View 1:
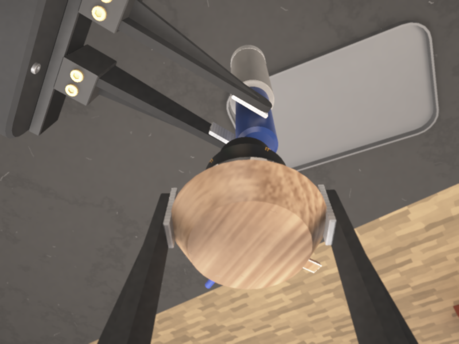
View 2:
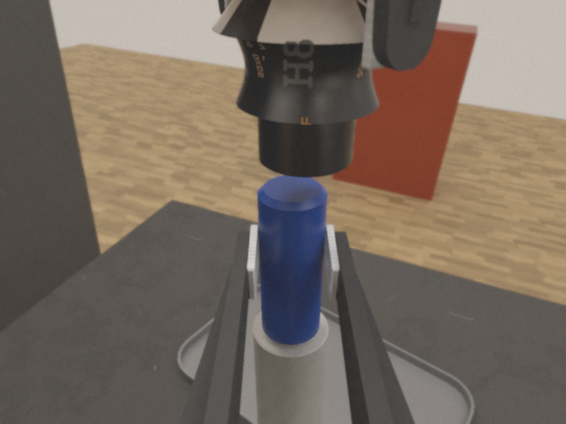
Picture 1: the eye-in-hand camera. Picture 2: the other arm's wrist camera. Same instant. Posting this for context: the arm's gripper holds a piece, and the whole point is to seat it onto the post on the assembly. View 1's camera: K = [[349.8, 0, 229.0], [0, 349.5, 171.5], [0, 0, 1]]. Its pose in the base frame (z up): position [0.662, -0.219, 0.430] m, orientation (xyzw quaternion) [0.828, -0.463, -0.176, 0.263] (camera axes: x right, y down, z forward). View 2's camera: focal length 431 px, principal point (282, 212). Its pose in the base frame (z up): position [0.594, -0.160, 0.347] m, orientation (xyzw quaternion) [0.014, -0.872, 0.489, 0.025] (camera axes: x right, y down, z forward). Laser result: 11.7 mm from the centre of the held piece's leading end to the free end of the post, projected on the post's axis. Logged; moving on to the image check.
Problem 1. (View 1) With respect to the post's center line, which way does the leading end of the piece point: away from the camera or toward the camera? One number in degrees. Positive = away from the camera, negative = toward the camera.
0
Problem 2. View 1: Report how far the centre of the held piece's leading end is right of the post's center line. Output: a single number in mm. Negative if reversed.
-6.0
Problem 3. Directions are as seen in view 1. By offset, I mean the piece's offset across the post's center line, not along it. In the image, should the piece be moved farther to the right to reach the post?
Yes
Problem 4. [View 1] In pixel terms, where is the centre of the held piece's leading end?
(245, 160)
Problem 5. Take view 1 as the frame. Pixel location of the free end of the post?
(257, 147)
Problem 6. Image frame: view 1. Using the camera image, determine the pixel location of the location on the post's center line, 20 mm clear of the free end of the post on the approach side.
(259, 170)
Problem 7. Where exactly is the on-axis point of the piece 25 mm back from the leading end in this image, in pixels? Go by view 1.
(246, 194)
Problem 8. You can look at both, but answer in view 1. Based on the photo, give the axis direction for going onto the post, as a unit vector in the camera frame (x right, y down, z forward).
[0.01, -0.56, 0.83]
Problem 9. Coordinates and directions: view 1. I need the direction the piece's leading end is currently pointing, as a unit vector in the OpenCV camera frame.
[0.01, -0.56, 0.83]
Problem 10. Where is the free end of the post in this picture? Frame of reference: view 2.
(292, 187)
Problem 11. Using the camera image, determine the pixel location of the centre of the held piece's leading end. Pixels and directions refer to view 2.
(305, 157)
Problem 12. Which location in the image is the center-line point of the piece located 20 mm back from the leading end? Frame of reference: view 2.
(307, 81)
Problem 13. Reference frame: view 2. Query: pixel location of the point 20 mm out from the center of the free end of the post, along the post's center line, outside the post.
(293, 121)
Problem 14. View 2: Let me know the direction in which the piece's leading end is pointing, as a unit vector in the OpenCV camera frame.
[0.00, 0.86, 0.51]
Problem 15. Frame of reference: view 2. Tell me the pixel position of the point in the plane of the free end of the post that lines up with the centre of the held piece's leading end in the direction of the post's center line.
(304, 196)
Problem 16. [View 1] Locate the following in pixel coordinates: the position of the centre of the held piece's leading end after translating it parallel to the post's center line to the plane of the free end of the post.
(244, 147)
